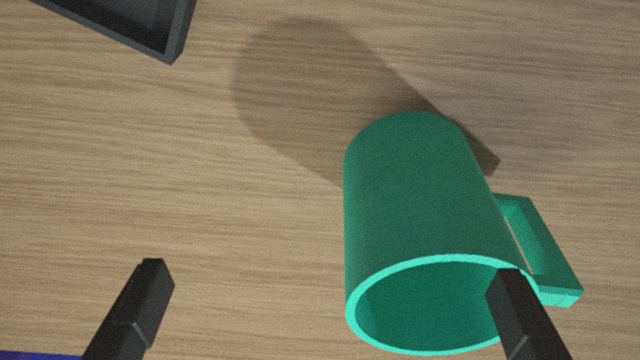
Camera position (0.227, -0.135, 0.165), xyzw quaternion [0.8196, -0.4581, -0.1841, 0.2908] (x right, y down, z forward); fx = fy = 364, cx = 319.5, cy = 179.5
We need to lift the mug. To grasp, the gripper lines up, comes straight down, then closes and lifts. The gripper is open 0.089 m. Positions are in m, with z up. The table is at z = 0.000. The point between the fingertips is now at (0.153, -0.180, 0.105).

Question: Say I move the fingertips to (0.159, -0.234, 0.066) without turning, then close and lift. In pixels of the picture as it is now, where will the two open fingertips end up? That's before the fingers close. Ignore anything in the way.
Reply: (340, 230) and (567, 235)

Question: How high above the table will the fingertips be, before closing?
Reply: 0.066 m

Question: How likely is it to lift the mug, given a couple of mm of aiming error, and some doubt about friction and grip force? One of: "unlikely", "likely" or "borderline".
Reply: borderline

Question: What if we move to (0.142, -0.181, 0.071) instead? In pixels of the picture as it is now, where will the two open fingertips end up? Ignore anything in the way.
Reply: (196, 212) and (438, 218)

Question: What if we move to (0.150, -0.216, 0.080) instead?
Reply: (288, 253) and (532, 260)

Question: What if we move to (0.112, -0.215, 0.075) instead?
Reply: (247, 288) and (452, 294)

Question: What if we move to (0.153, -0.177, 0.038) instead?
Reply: (220, 137) and (434, 141)

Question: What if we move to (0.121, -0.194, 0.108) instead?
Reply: (183, 342) and (449, 351)

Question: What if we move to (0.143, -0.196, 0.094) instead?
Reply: (220, 278) and (490, 286)
